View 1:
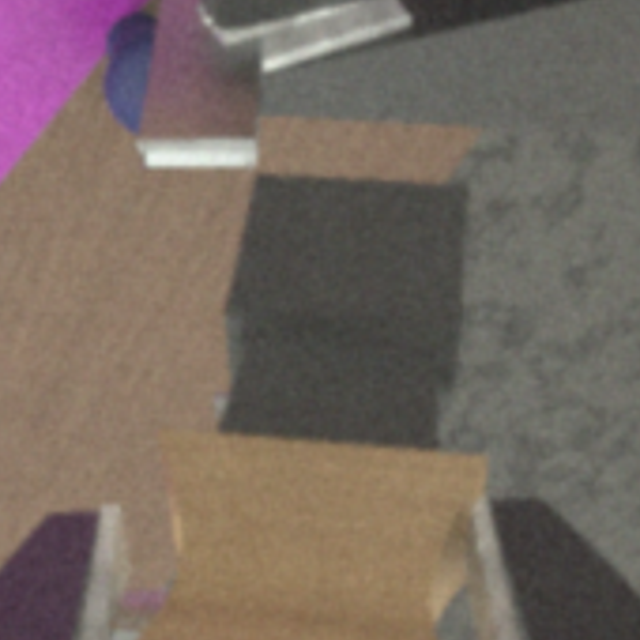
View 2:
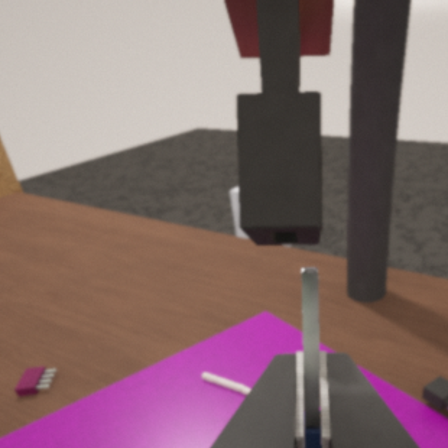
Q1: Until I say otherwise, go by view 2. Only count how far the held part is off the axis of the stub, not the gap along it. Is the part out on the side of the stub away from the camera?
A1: No
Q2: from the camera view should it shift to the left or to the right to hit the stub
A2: to the right
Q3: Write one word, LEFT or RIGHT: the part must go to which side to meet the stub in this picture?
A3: RIGHT
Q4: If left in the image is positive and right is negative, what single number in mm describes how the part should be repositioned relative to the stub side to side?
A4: -4.9 mm
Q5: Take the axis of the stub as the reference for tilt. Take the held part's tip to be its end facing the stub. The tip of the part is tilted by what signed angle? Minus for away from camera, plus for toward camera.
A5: +5.4°
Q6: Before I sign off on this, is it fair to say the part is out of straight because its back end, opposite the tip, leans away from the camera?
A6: Yes
